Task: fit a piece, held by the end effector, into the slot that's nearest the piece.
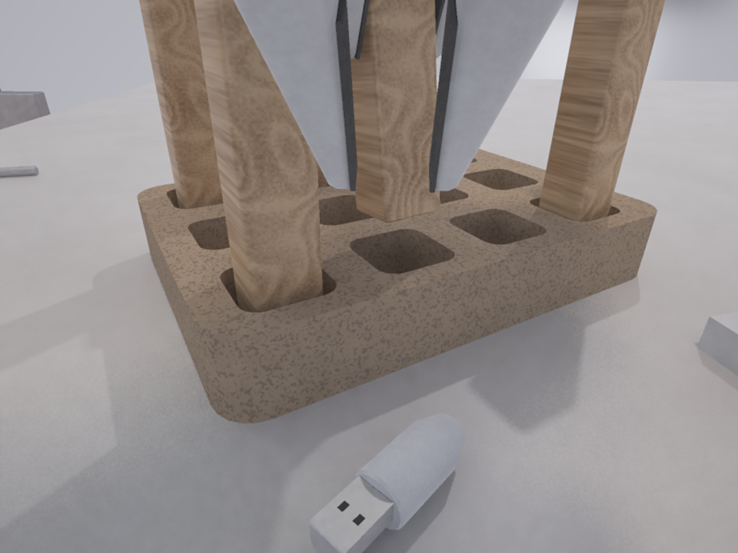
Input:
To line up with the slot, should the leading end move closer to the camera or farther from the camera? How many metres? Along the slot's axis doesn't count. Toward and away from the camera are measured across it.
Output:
closer, 0.0015 m

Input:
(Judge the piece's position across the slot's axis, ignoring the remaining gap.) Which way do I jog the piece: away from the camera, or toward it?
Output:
toward

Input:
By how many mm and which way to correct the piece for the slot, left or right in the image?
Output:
1.3 mm right

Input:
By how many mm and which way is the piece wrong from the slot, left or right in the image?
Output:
1.3 mm left

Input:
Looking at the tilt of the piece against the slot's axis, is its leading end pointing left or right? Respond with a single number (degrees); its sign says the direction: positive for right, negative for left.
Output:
6

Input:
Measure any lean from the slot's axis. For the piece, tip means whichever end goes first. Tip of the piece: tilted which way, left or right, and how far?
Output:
6° to the right

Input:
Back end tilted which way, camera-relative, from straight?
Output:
Away from the camera.

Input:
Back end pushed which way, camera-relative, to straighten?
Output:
Toward the camera.

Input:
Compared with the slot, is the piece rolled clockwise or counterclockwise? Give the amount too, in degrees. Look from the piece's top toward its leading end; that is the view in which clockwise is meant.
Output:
clockwise, 1°

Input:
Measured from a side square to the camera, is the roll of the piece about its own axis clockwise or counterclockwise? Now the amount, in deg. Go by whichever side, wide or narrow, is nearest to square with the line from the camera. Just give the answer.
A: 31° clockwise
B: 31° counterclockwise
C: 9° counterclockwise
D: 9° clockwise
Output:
B
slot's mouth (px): [400, 249]
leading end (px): [397, 210]
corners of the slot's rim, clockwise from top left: [342, 242], [411, 226], [462, 256], [387, 277]
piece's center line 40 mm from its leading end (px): [387, 45]
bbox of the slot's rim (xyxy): [342, 226, 462, 277]
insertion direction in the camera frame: [-0.01, 0.88, 0.48]
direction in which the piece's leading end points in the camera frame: [0.08, 0.91, 0.41]

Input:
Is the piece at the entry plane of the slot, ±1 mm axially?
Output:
no
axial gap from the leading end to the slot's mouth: 0.0108 m
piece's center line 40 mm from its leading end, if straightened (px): [404, 44]
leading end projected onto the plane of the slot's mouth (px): [396, 246]
